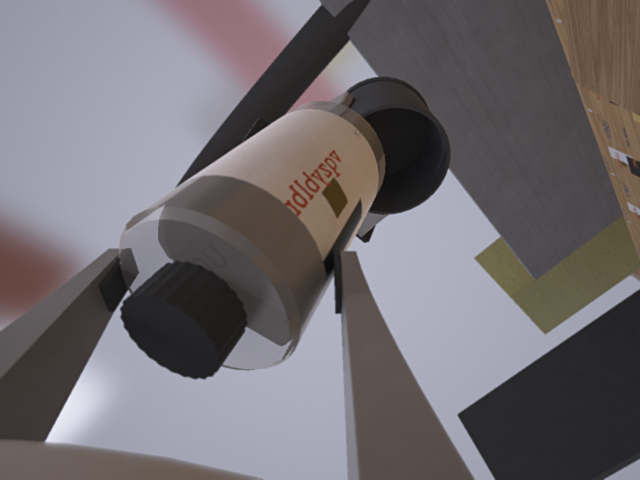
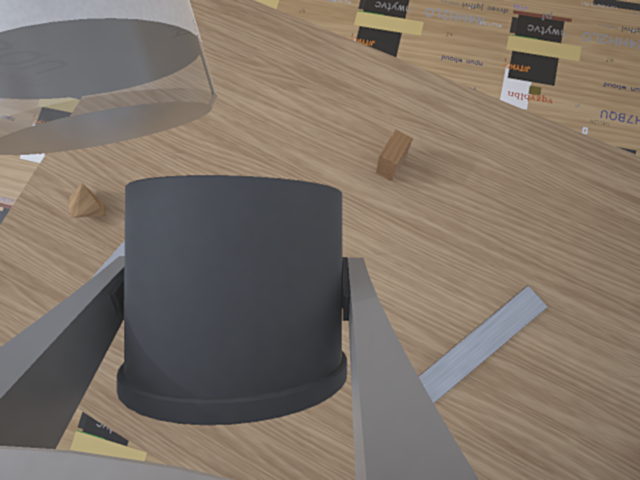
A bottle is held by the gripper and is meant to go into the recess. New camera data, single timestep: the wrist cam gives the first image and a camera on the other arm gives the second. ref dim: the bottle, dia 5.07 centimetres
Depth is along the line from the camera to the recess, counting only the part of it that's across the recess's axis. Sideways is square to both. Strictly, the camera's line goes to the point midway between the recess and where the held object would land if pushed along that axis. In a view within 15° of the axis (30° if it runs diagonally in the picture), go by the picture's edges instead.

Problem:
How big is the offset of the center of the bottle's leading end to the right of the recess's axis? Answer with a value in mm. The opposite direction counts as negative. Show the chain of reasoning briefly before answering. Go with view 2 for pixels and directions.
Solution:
Leading end at x=111, y=130, recess at x=239, y=192
Gap along the axis ≈ 12.4 mm
Pushed straight in, it lands at x=111, y=183
Its miss has a component of 127.8 px to the left
Scale that way ≈ 4.26 px/mm
Offset = 127.8 / 4.26 = 30.0 mm
So: -30.0
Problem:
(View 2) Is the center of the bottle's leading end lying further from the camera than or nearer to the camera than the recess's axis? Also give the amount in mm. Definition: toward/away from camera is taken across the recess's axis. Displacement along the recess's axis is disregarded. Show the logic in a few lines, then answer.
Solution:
View 2: leading end at x=111, y=130, recess at x=239, y=192
View 1: leading end at x=327, y=160, recess at x=390, y=164
Let g be the gap along the axis, d the offset away from view 2's camera, and s the offset to the right in view 2
s ≈ -30.0 mm
In view 2 it looks 13.4 mm out along the axis: 0.99 g - 0.12 d - 0.02 s = 13.4
In view 1 it looks -24.1 mm across the axis (right is positive): 0.72 d + 0.7 s = -24.1
Solving: g = 12.4 mm, d = -4.3 mm
So: Nearer, 4.3 mm
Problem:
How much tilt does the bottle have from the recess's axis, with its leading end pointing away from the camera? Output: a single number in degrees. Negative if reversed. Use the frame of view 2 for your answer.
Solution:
8
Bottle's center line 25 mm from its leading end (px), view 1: x=306, y=185
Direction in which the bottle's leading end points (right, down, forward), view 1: [0.35, -0.53, 0.77]
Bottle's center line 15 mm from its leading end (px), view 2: x=87, y=61
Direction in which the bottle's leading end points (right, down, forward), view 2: [0.24, 0.94, 0.23]
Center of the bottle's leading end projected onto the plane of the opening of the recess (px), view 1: x=327, y=150
